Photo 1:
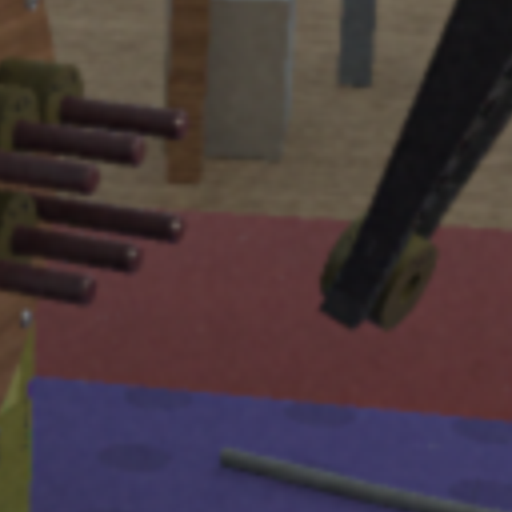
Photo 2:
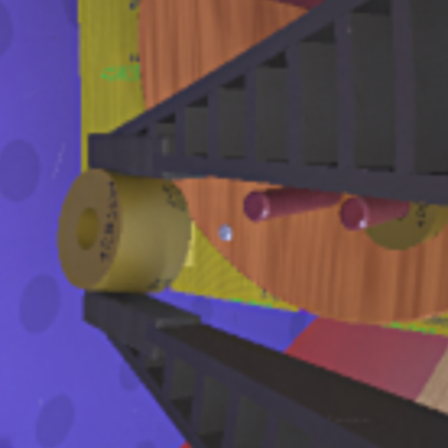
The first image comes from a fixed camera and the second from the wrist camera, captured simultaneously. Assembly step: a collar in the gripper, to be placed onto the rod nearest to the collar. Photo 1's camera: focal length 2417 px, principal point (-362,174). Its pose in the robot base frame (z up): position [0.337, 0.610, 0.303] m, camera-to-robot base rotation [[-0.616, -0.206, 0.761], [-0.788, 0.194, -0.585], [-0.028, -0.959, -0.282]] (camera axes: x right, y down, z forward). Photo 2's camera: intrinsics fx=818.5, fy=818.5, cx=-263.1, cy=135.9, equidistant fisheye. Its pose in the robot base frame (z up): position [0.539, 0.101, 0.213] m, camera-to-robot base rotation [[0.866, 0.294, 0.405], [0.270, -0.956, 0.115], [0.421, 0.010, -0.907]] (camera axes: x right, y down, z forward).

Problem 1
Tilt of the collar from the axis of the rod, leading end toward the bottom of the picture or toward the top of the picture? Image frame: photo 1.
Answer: Up
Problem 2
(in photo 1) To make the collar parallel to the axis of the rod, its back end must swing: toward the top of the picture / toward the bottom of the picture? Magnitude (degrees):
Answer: 20° up
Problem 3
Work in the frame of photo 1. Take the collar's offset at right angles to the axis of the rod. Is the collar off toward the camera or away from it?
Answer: away
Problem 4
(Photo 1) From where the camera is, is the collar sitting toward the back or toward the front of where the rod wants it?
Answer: back
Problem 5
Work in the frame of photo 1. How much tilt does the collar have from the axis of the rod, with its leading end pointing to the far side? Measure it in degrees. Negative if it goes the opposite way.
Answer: 3
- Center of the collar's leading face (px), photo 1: (347,253)
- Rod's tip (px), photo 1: (180,229)
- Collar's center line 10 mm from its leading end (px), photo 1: (382,273)
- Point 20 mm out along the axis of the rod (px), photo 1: (255,241)
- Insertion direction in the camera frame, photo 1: [-0.83, -0.14, 0.55]
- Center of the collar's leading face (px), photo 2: (156,236)
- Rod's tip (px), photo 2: (254,206)
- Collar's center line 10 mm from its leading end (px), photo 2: (118,232)
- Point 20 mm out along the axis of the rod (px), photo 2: (213,213)
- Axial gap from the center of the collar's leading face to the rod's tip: 42.4 mm
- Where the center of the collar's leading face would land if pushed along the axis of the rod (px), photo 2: (251,219)
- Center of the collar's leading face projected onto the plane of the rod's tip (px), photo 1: (185,228)
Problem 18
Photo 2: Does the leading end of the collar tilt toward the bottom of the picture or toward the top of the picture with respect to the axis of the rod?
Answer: Down
